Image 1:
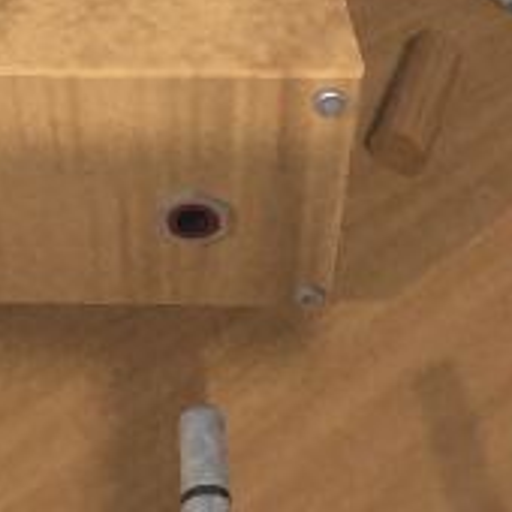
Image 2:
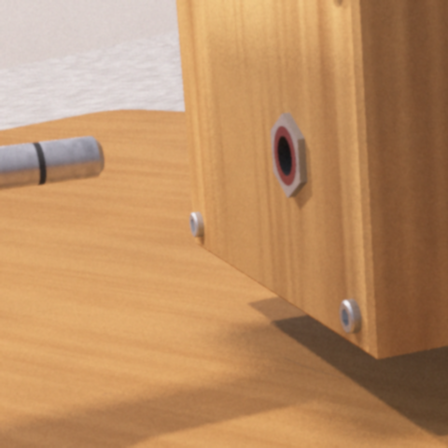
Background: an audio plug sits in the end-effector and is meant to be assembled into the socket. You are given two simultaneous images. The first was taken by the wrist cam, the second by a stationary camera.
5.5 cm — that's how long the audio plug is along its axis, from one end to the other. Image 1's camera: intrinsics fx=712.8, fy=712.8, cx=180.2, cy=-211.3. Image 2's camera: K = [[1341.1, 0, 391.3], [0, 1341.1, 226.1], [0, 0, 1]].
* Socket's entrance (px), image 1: (193, 221)
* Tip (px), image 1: (201, 412)
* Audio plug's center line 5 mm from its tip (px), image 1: (204, 457)
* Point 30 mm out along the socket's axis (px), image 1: (193, 425)
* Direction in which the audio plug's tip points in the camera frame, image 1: [-0.03, -0.41, 0.91]
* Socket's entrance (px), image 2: (284, 155)
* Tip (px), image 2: (100, 156)
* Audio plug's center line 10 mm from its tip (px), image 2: (34, 164)
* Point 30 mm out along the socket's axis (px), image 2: (101, 178)
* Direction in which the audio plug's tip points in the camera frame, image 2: [0.88, -0.14, 0.45]
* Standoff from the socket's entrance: 0.0301 m
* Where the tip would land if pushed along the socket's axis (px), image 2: (285, 134)
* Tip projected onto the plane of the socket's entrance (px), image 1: (199, 208)
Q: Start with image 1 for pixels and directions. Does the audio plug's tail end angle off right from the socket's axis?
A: Yes
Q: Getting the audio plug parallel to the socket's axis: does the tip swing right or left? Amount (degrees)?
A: Right, 3 deg
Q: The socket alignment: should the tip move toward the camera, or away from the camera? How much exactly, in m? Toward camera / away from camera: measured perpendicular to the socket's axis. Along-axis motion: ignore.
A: Away, 0.0036 m
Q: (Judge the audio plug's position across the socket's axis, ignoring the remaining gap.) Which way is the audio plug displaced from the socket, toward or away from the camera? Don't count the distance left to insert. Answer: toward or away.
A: toward
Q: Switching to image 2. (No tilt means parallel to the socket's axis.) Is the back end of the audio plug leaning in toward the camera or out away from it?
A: toward
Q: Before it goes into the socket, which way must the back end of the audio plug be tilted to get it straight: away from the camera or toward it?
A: The back end must be tilted 3° away from the camera.
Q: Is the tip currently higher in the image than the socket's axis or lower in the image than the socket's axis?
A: Higher
